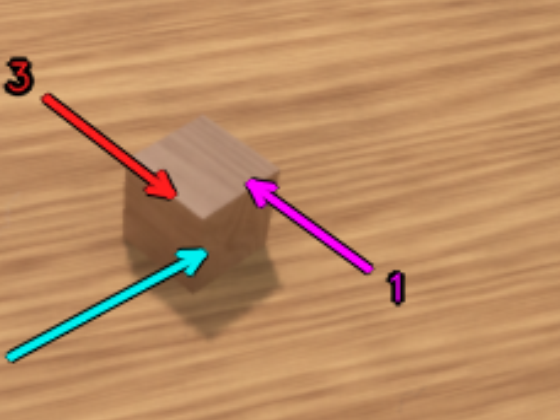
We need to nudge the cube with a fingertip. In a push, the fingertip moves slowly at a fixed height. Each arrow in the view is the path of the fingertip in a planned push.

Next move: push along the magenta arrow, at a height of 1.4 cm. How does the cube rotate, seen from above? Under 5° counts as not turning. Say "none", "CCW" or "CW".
CCW
